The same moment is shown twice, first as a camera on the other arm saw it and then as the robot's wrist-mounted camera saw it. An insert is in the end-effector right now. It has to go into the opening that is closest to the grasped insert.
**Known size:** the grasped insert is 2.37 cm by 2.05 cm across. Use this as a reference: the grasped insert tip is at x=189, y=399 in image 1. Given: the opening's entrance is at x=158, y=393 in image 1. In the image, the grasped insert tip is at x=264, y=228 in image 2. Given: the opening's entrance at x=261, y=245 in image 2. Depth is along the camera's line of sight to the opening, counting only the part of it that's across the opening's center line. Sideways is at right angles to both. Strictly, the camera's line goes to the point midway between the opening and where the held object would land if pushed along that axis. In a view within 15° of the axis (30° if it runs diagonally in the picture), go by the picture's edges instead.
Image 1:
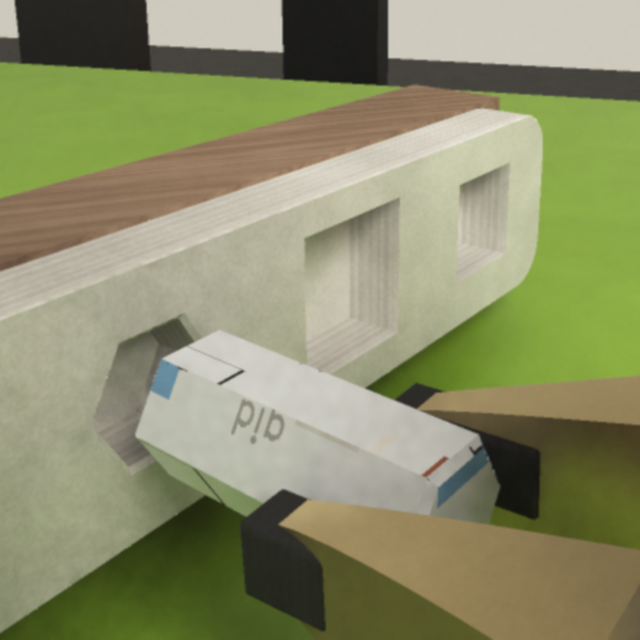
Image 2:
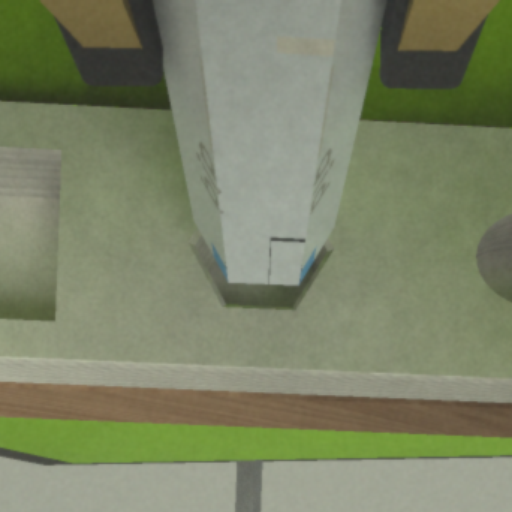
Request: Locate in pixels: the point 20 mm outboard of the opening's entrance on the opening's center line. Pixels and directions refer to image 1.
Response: x=248, y=431
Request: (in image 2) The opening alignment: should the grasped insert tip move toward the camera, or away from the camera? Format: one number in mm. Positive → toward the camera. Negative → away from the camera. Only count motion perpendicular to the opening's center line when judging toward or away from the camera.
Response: -2.1
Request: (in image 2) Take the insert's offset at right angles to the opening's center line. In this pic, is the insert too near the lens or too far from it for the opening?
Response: Too near
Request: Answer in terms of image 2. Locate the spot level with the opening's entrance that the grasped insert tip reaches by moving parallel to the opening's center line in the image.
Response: x=265, y=256
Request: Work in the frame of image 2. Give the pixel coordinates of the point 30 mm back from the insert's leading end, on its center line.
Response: x=267, y=52
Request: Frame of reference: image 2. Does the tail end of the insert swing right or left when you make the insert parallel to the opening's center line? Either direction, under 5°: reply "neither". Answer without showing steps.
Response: neither
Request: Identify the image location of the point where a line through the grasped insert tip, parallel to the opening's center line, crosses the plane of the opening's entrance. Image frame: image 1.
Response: x=153, y=384
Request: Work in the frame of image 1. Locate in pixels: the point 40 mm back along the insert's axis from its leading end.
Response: x=393, y=495
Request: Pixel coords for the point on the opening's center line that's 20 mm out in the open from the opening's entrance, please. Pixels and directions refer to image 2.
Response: x=257, y=164
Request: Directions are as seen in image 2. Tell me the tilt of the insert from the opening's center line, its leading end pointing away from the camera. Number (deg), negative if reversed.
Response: -1
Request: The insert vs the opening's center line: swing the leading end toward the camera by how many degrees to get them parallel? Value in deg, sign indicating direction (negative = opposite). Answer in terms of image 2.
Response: -1
